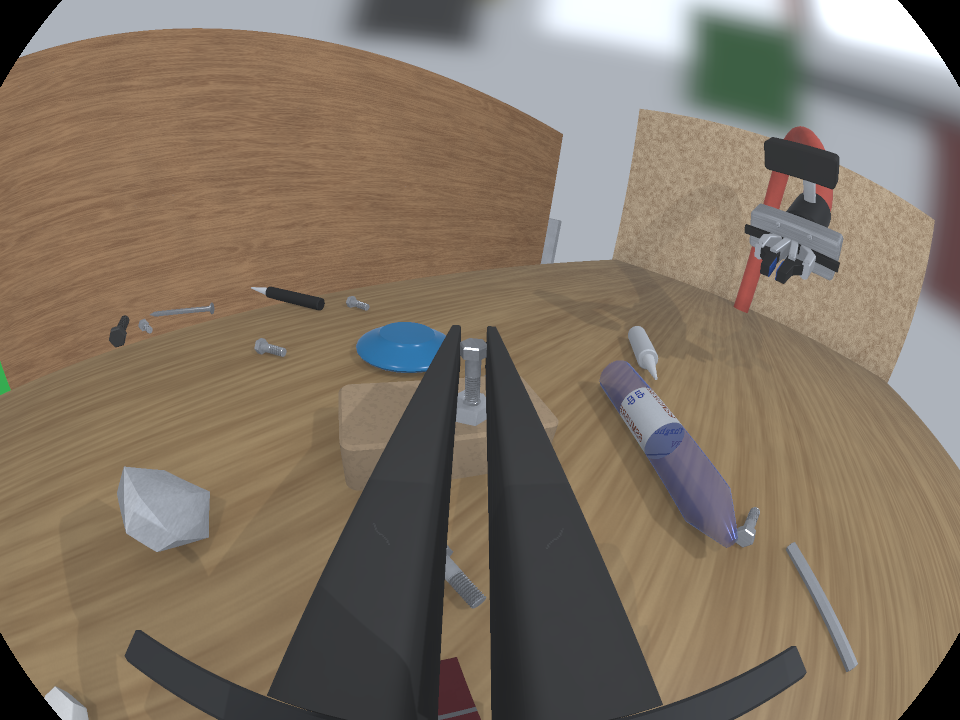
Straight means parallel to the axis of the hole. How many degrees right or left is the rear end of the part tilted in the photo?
6° left.
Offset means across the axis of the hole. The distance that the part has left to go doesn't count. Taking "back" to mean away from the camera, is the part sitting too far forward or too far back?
too far forward
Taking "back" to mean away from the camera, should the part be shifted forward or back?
back
